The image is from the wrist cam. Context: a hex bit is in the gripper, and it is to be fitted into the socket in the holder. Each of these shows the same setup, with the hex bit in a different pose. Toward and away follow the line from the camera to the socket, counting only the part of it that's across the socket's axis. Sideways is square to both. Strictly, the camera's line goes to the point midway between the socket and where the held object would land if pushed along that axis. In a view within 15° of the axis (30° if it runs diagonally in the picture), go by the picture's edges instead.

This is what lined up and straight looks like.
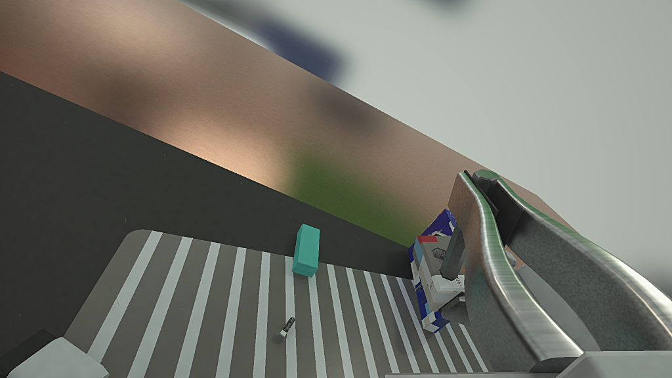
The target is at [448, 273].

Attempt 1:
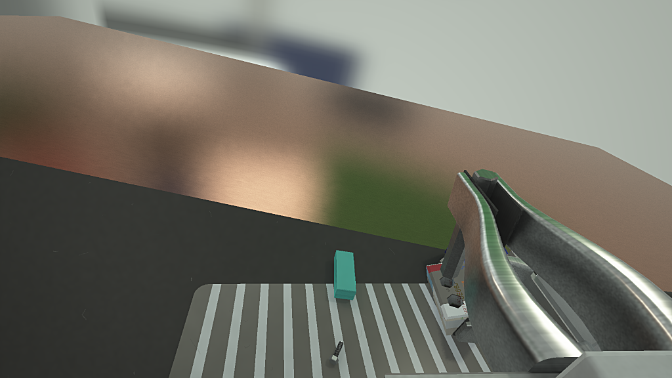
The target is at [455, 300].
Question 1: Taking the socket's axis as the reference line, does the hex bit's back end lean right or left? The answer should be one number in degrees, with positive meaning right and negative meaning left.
14

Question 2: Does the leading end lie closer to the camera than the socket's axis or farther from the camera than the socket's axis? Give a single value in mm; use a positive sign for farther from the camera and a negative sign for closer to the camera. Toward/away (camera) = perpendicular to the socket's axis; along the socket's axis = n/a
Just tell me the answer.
-3.9

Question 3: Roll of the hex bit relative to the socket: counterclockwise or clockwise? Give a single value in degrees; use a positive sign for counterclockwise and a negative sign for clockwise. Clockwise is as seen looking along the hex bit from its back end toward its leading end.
-2

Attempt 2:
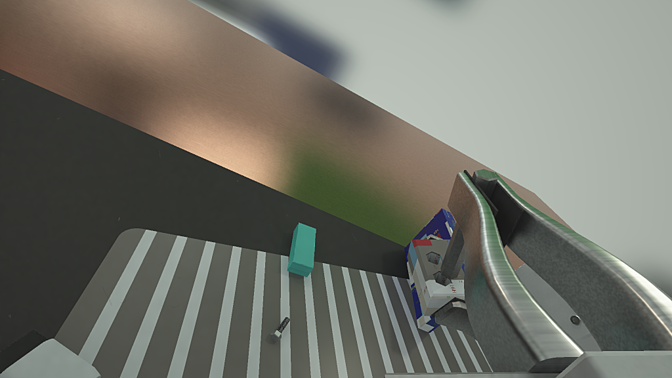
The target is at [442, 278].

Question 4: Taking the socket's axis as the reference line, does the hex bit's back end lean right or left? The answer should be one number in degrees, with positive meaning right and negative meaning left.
-1

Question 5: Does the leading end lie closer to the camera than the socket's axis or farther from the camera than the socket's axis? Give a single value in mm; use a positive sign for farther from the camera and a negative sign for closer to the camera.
3.4

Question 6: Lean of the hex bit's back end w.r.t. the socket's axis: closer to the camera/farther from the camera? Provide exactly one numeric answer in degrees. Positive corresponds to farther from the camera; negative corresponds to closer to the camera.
0

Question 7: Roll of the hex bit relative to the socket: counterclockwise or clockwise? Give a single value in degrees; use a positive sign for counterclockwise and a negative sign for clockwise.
-12

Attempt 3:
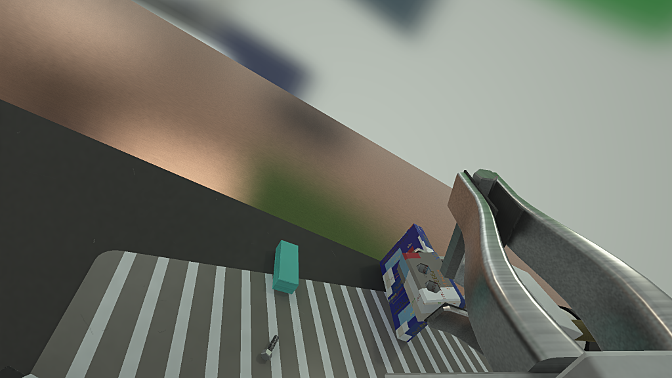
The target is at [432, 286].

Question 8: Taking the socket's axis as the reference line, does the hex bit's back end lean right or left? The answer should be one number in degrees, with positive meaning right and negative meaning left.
-2

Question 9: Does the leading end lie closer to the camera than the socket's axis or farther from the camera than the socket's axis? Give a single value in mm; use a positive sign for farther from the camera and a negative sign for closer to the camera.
-7.3

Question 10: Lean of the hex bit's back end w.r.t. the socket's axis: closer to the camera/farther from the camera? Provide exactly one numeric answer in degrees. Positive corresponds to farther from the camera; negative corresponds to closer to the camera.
-5

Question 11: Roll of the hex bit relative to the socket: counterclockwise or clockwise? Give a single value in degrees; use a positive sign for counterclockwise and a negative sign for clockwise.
6

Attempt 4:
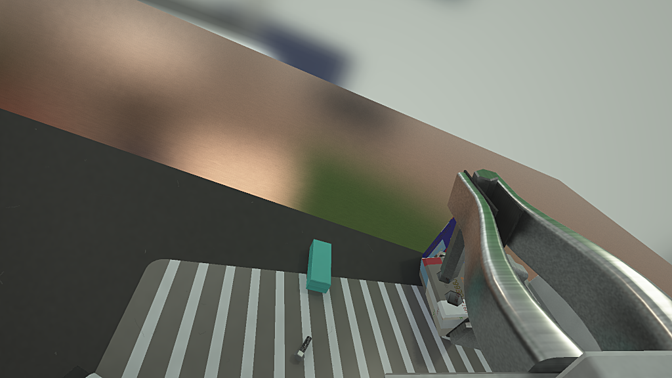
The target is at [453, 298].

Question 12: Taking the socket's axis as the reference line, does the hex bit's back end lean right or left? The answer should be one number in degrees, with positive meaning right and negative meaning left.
5

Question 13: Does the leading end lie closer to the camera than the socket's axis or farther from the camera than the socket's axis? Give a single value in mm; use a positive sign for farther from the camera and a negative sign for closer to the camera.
5.0

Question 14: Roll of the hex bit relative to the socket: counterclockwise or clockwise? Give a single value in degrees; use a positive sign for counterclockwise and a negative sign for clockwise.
-6

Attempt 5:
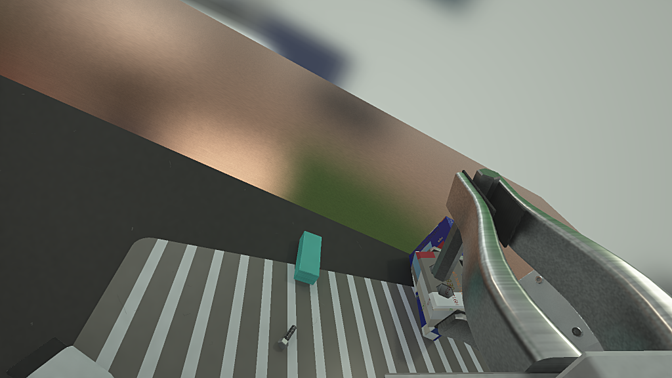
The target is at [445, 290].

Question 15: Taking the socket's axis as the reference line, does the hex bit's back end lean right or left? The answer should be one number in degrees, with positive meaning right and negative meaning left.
4

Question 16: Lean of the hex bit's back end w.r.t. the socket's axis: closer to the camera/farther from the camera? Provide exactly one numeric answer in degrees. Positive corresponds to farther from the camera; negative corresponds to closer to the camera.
5

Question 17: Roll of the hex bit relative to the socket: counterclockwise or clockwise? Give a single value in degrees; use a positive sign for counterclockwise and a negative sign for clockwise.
-1

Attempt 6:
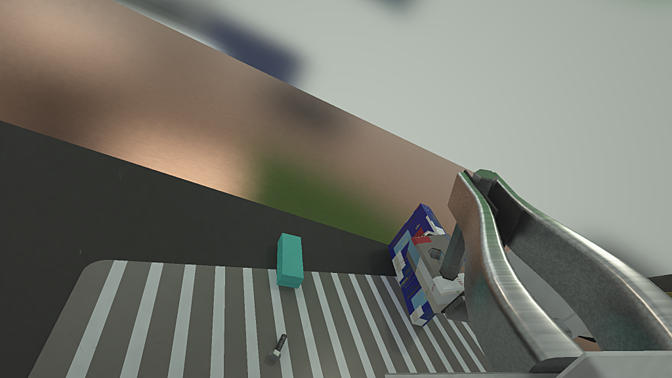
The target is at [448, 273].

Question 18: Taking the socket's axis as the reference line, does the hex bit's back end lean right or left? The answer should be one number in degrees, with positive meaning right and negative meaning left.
0

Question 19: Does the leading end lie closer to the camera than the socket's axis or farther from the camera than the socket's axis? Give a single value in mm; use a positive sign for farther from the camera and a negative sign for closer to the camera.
0.1

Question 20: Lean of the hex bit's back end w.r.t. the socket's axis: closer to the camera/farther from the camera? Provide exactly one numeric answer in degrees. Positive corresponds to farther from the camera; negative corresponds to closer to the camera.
0

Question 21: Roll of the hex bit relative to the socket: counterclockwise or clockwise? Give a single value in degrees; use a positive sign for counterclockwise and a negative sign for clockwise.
0

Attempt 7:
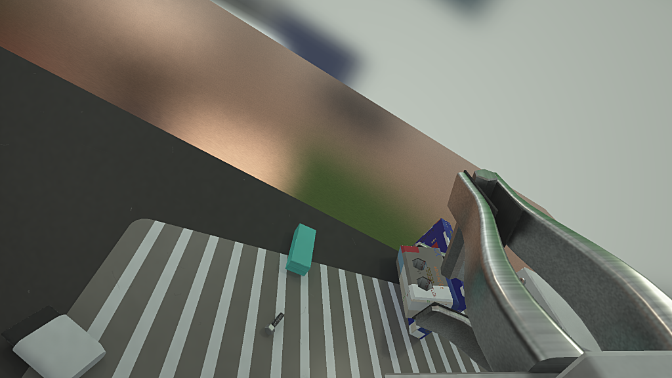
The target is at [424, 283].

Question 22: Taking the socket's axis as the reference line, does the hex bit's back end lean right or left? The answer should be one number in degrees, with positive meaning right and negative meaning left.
-2

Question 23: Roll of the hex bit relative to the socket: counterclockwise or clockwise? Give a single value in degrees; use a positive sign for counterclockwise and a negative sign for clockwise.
-11
